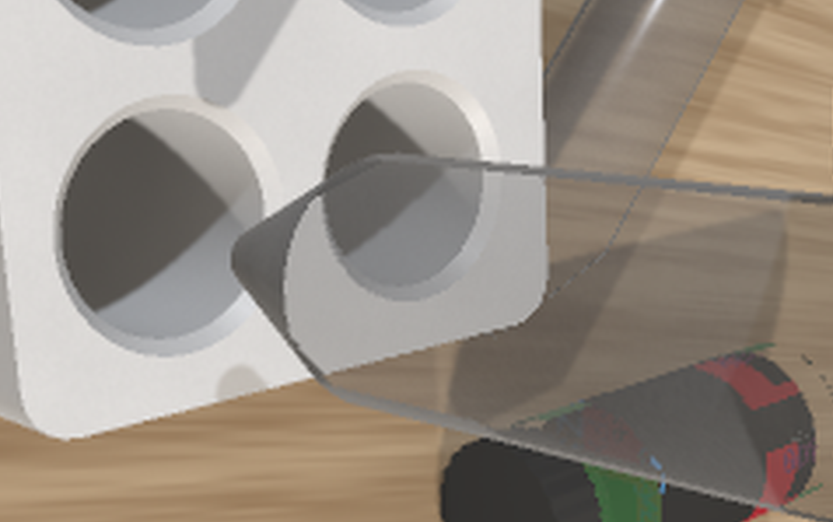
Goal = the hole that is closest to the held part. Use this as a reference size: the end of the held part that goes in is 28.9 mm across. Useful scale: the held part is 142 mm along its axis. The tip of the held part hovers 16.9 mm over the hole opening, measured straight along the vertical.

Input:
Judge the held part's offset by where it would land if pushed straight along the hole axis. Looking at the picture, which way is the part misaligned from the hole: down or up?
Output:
Down

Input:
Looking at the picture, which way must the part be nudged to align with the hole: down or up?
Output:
Up

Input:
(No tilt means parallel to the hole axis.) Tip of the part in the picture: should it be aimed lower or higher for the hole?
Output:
higher

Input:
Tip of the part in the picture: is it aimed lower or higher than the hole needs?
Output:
lower
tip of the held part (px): x=255, y=258
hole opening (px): x=176, y=227
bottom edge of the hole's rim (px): x=151, y=340
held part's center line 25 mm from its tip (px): x=385, y=280
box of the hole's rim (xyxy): [68, 110, 273, 341]
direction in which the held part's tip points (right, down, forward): [-0.75, -0.15, 0.64]
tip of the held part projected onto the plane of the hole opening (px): x=178, y=240
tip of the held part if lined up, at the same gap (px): x=253, y=244
